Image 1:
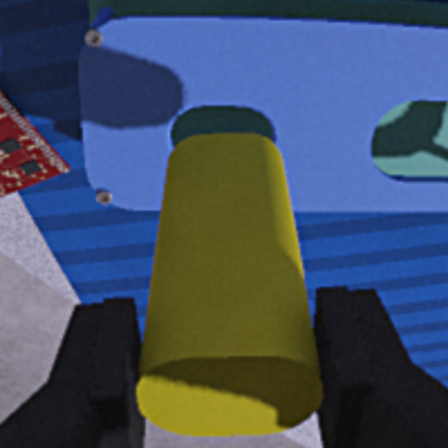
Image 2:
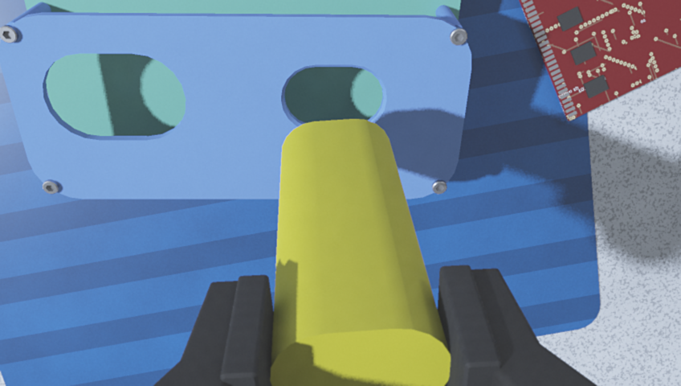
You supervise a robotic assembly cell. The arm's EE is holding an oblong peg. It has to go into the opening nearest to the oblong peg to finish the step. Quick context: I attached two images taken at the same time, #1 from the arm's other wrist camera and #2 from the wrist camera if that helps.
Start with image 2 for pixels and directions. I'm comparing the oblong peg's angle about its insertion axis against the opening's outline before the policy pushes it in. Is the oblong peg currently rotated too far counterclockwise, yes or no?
Yes.
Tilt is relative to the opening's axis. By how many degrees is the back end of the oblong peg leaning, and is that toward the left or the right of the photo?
2°, toward the right.
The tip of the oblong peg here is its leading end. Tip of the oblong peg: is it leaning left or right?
Left.
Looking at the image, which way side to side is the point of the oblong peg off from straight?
Left
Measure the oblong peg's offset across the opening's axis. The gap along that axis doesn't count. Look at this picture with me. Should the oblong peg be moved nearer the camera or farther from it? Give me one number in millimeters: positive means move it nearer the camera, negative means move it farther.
+4.6 mm
